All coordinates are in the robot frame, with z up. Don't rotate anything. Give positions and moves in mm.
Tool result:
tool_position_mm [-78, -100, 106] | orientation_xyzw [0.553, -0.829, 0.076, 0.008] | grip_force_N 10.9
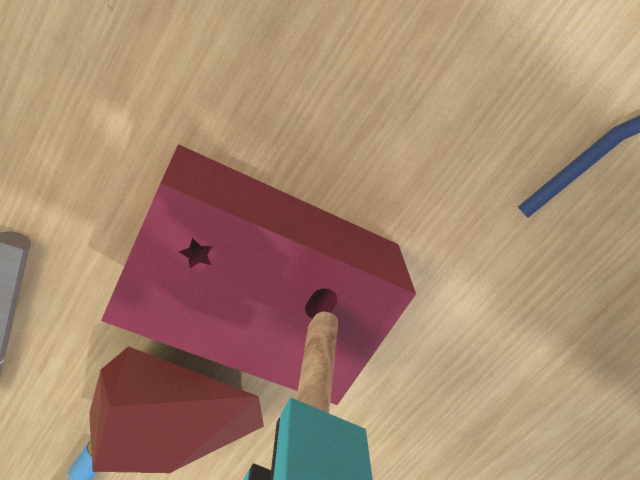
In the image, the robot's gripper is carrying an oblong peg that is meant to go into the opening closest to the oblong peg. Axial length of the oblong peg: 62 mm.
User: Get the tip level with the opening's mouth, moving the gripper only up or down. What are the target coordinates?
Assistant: [-78, -100, 98]
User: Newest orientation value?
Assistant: [0.553, -0.829, 0.076, 0.008]
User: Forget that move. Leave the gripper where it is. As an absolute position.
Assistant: [-78, -100, 106]
